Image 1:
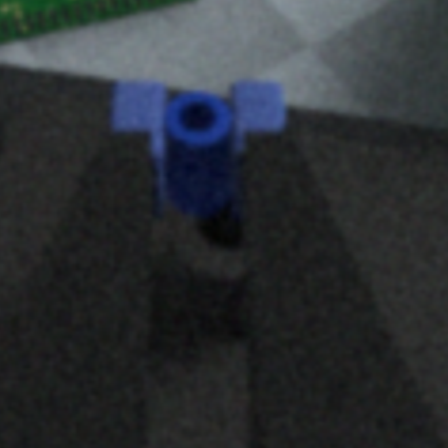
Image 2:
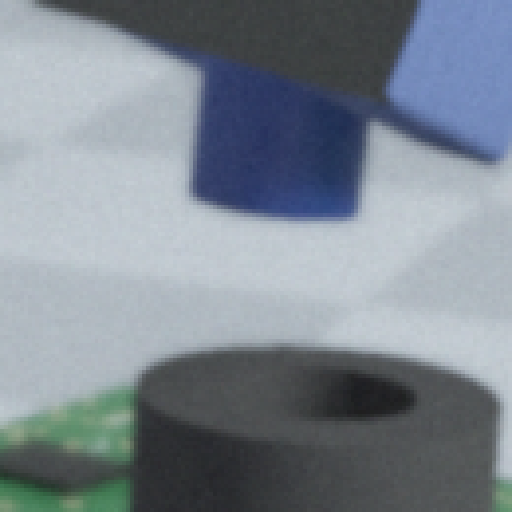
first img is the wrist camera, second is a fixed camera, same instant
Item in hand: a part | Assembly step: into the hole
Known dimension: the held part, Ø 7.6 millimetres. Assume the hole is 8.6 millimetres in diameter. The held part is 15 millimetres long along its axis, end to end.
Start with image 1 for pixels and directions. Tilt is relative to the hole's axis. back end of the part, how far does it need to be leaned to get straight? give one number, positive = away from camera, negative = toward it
-4.4°
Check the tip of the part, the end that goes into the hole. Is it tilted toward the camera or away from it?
Toward the camera
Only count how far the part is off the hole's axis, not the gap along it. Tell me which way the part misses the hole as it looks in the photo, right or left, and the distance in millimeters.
Left, 4 millimeters
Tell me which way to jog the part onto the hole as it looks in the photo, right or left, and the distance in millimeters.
Right, 4 millimeters
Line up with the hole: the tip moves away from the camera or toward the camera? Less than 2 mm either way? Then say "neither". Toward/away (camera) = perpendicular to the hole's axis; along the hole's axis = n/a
neither
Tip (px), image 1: (197, 189)
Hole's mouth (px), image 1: (229, 218)
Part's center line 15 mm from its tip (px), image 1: (197, 117)
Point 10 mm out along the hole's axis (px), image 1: (230, 180)
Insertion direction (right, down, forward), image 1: [0.00, 0.59, 0.81]
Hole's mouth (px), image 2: (318, 393)
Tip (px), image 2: (273, 203)
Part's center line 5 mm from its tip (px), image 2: (287, 86)
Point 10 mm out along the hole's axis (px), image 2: (334, 162)
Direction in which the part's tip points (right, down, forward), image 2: [-0.11, 0.92, 0.37]
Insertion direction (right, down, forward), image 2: [-0.06, 0.91, 0.42]
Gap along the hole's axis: 7 mm
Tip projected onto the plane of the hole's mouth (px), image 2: (263, 370)
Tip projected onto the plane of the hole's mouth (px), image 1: (197, 217)
